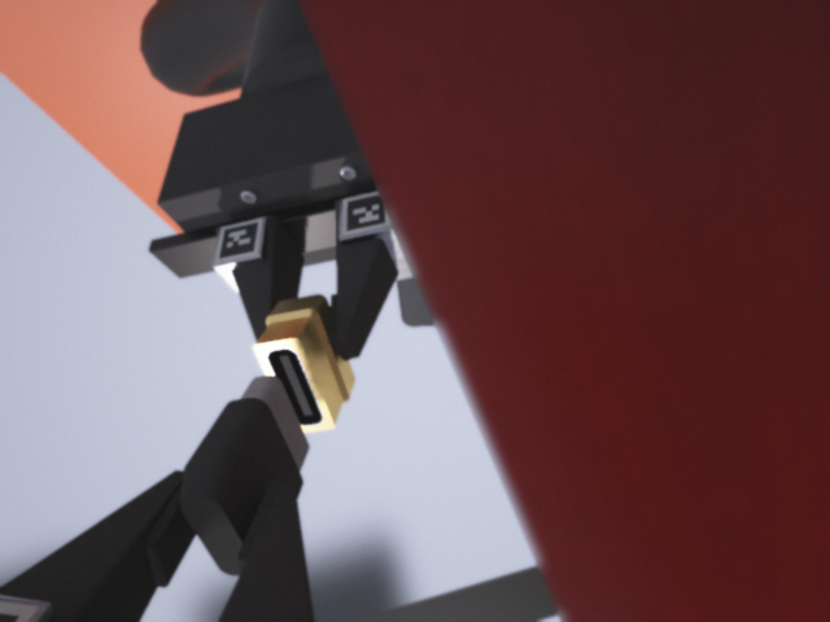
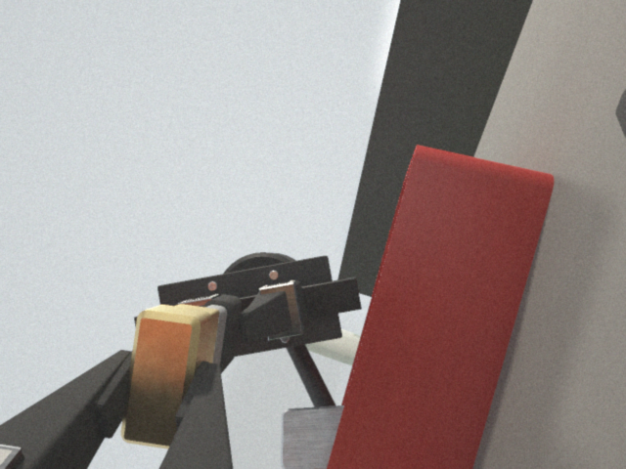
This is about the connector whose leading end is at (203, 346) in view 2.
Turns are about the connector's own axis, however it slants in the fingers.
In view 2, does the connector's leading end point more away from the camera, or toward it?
toward
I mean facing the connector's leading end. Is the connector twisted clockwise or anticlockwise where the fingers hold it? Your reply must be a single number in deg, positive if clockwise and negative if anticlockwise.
18
